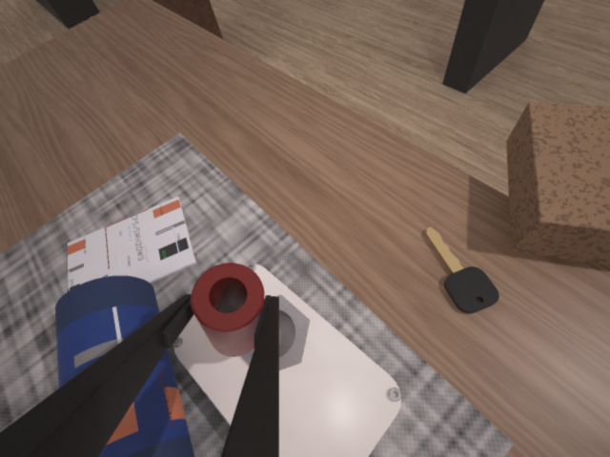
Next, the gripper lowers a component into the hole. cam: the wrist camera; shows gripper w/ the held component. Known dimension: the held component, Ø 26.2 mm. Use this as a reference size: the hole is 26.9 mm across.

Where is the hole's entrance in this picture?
(271, 333)

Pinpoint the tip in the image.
(235, 329)

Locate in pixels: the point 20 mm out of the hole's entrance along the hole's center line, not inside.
(261, 324)

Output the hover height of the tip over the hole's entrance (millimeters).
15.8 mm

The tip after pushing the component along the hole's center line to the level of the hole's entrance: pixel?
(245, 335)

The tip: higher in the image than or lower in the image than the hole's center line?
lower

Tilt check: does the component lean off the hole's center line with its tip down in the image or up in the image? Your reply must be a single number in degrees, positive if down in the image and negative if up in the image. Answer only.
+1

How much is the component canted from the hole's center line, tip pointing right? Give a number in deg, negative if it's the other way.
-16
